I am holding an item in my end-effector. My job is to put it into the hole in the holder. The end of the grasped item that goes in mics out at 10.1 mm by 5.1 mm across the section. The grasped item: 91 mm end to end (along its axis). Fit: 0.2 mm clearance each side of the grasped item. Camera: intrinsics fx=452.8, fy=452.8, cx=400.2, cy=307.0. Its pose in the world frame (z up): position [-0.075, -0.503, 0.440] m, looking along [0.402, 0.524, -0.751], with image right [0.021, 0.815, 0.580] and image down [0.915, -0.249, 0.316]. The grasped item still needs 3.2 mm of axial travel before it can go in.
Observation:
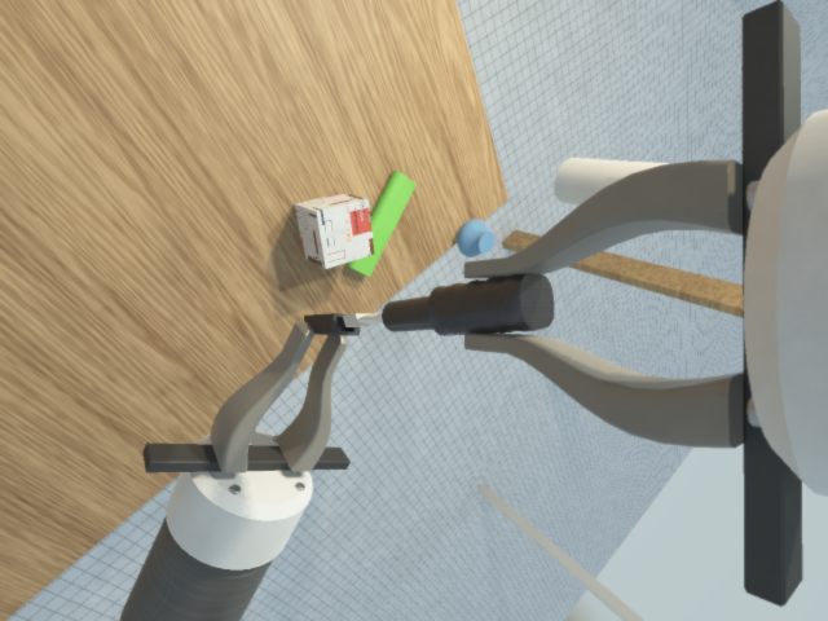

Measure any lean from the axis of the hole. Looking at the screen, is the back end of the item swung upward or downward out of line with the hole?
upward
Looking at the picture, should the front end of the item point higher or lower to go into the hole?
higher
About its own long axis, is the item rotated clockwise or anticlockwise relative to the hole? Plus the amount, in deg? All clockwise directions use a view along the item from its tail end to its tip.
Anticlockwise, 7°
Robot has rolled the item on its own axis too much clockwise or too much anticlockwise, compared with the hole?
anticlockwise
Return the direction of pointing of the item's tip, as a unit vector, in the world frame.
[0.36, -0.17, -0.92]
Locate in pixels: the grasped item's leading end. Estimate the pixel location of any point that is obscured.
[352, 321]
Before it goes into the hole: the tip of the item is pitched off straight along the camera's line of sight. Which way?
Toward the lens
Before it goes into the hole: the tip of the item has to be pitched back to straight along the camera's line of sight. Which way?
Away from the lens
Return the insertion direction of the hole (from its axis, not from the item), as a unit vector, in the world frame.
[0.34, -0.12, -0.93]
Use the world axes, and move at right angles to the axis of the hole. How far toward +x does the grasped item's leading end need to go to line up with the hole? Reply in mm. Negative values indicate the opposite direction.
1
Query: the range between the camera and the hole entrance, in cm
19.9 cm
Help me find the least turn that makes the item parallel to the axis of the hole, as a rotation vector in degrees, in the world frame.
[3, 2, 1]
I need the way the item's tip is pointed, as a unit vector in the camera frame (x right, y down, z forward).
[-0.66, 0.09, 0.74]
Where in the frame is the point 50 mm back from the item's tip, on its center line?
[435, 312]
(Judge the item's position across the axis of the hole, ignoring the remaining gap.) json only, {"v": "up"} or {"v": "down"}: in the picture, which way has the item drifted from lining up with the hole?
{"v": "up"}
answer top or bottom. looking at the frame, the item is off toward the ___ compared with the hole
top
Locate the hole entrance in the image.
[347, 324]
